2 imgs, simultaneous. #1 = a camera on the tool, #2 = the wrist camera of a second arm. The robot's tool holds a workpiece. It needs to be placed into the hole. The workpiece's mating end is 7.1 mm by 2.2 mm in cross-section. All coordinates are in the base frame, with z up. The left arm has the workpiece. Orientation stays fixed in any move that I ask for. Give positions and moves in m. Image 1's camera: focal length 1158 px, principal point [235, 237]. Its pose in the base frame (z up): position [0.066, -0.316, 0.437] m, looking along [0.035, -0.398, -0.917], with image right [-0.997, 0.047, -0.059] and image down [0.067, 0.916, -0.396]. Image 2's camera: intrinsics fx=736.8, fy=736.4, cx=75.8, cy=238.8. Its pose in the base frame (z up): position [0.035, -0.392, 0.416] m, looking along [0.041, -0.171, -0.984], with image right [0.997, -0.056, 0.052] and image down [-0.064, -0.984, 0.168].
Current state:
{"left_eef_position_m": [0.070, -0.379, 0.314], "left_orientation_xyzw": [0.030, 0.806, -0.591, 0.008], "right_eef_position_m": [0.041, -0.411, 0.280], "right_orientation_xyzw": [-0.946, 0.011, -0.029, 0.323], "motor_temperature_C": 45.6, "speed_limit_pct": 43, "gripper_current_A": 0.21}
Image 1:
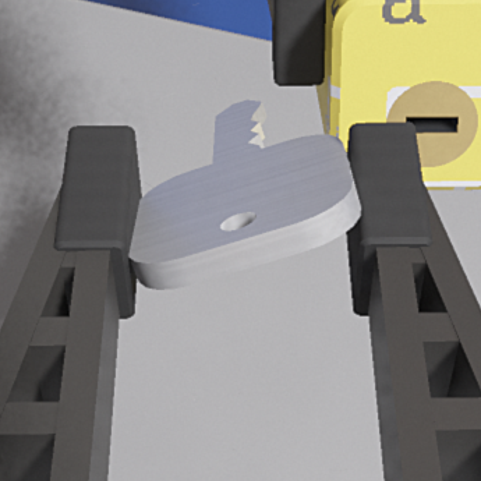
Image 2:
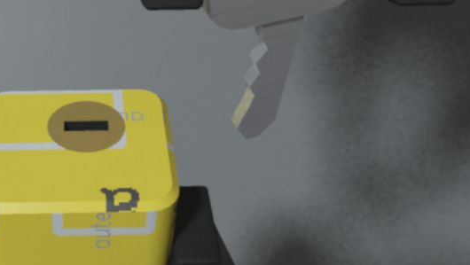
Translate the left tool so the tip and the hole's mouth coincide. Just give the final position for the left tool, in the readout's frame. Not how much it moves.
[0.043, -0.376, 0.310]
